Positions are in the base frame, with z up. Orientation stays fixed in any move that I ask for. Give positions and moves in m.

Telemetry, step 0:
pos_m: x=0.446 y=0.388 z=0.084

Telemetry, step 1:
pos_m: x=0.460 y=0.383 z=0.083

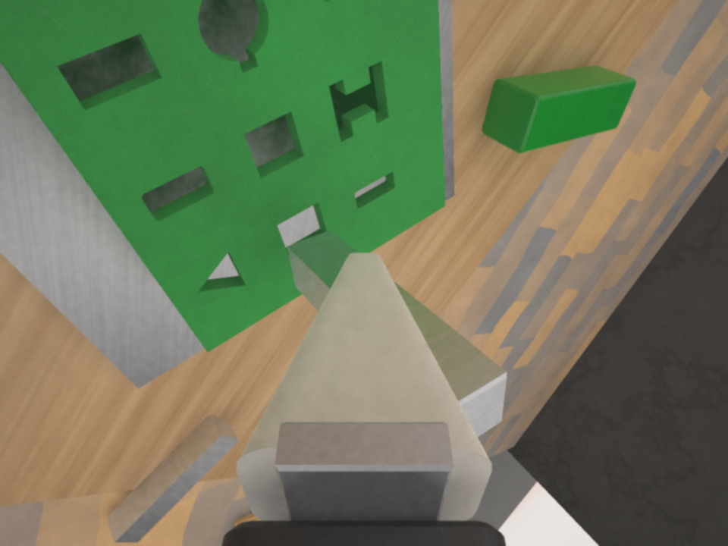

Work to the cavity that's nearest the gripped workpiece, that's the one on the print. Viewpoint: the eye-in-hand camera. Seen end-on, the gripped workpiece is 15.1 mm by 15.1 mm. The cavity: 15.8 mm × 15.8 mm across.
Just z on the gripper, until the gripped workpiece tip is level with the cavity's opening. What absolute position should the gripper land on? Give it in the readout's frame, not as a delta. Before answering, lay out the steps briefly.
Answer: Now at x=0.460 y=0.383 z=0.083
Move by x=0.000 y=0.000 z=-0.013
x: 0.460 + 0.000 = 0.460
y: 0.383 + 0.000 = 0.383
z: 0.083 - 0.013 = 0.070
Final answer: x=0.460 y=0.383 z=0.070
